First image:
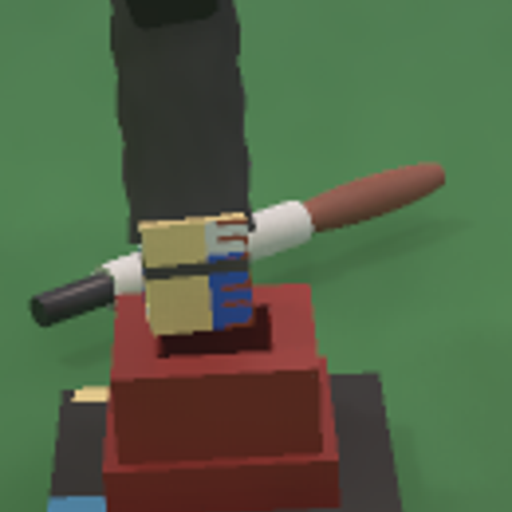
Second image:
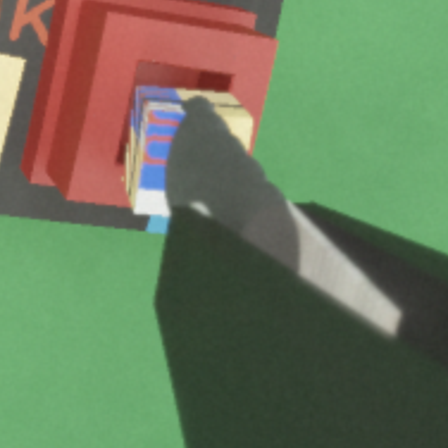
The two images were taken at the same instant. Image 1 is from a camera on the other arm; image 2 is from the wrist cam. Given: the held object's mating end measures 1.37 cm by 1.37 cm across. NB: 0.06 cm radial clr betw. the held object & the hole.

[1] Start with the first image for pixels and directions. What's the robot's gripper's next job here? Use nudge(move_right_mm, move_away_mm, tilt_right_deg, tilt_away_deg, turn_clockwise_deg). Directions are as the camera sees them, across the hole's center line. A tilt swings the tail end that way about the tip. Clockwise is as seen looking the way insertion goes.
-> nudge(1.9, -0.1, 1, -12, 6)
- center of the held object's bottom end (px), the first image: (199, 319)
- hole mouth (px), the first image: (214, 329)
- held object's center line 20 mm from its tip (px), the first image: (186, 174)
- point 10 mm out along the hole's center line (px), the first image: (209, 261)
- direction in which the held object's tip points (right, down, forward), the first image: [0.06, 0.94, 0.34]
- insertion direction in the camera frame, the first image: [0.03, 0.85, 0.52]
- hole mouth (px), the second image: (175, 119)
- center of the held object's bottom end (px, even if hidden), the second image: (176, 135)
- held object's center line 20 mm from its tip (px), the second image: (201, 179)
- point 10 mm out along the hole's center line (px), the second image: (202, 139)
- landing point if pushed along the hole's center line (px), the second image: (172, 132)
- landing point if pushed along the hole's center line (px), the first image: (199, 330)
